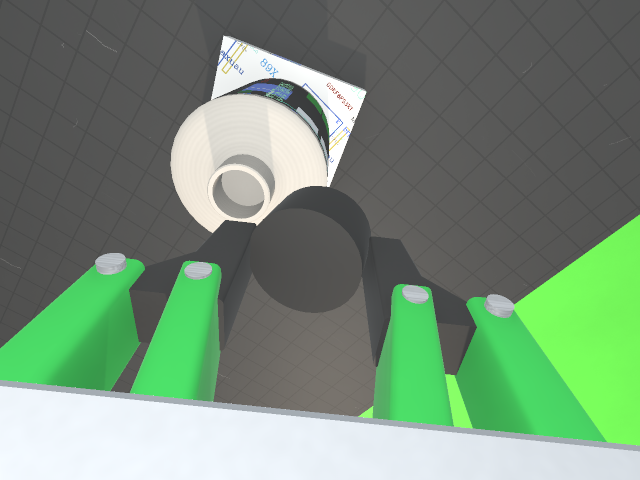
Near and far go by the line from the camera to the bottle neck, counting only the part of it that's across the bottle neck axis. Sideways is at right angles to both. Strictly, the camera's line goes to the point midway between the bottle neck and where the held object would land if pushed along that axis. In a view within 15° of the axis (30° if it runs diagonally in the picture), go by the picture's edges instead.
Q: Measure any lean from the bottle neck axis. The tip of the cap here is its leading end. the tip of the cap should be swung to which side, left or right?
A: left
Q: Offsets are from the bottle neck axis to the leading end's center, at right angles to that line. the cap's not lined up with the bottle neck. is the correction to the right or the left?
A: to the left
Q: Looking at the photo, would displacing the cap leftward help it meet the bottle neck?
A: Yes
